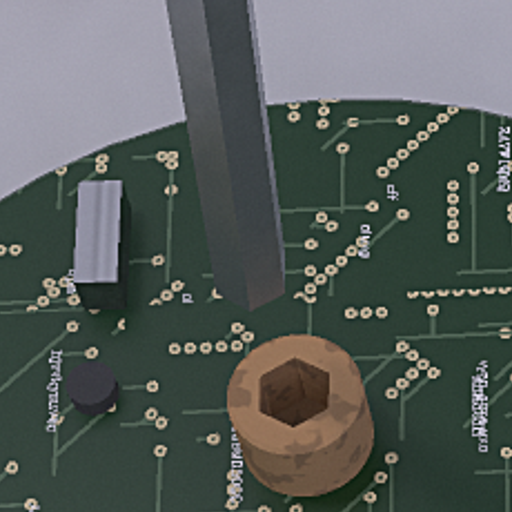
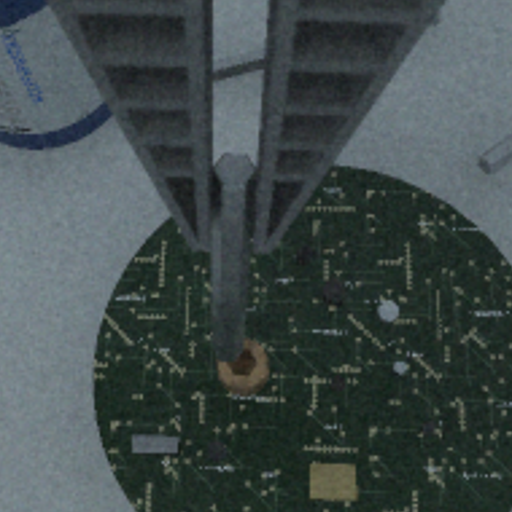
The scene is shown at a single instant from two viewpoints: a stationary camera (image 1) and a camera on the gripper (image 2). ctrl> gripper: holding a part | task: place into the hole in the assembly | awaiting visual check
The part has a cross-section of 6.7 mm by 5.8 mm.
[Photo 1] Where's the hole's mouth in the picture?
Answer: (294, 392)
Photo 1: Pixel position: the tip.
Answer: (251, 278)
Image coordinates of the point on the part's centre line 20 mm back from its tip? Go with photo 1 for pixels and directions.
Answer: (235, 171)
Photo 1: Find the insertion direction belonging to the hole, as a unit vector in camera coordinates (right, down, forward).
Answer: [-0.01, 0.47, 0.88]
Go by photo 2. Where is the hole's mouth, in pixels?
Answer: (242, 362)
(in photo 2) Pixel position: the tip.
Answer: (227, 350)
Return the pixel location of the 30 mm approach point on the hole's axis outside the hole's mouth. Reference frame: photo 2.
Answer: (235, 328)
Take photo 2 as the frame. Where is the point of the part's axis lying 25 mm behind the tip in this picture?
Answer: (229, 307)
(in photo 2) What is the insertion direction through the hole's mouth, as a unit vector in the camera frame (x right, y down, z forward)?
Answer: [0.07, 0.31, 0.95]
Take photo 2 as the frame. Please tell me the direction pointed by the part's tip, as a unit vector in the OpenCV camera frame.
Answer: [0.00, 0.39, 0.92]
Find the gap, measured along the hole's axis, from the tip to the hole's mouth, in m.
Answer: 0.017 m
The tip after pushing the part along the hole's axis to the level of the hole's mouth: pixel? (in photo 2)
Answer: (232, 368)
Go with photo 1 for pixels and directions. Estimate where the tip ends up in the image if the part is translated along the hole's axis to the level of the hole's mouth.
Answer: (279, 370)
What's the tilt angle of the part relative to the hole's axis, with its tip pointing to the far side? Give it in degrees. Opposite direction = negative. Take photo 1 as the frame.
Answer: +5
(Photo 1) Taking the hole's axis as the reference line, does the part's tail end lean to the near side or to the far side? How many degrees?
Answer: near side, 5°
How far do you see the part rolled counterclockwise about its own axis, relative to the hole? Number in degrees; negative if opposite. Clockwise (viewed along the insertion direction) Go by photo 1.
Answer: 0
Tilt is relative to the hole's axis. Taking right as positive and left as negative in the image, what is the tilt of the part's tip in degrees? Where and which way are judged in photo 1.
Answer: -4°
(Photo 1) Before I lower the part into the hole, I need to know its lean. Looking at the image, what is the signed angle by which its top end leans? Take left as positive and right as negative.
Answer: -4°
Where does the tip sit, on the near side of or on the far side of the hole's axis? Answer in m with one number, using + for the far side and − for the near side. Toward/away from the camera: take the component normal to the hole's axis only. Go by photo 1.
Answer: +0.003
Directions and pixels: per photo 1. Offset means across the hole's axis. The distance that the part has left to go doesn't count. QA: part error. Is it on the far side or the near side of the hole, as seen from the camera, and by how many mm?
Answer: Far side, 3 mm
